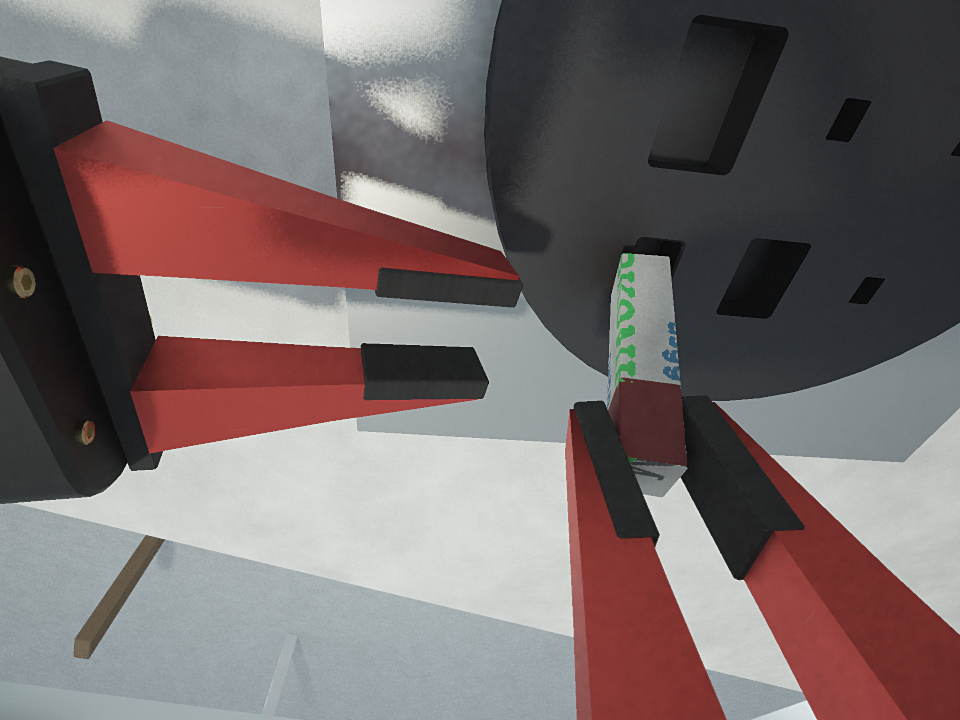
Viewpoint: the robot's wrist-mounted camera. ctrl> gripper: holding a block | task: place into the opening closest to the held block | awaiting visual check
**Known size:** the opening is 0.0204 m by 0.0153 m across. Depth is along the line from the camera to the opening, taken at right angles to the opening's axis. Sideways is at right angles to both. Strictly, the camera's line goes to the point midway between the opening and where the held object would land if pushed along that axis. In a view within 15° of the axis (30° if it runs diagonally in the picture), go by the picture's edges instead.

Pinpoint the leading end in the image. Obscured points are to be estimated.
(638, 278)
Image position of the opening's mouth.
(651, 270)
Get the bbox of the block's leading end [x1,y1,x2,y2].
[610, 252, 670, 301]
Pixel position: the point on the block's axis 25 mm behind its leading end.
(639, 335)
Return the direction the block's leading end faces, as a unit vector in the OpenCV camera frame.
[0.21, -0.79, 0.57]
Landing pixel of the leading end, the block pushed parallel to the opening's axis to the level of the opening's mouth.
(633, 272)
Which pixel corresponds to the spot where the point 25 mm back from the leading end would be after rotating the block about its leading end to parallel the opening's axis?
(668, 315)
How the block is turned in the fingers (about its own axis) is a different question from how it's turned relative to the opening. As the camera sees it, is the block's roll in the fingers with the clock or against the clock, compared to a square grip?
against the clock
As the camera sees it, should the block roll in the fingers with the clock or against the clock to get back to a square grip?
with the clock
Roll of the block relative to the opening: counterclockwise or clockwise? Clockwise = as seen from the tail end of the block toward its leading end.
Counterclockwise
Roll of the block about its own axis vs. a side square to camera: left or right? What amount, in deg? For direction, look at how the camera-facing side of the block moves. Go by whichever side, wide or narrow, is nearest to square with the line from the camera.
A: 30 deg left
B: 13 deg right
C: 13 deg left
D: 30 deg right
B
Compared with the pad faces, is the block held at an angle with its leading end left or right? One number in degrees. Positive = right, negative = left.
+14
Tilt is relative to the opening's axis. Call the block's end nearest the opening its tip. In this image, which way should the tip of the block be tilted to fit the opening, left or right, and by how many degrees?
Left, 23 degrees
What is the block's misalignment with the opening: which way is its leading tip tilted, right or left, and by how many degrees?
Right, 23 degrees
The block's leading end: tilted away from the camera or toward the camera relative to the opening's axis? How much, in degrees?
Toward, 3 deg
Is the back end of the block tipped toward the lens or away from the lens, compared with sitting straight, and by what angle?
Away from the lens, 3°
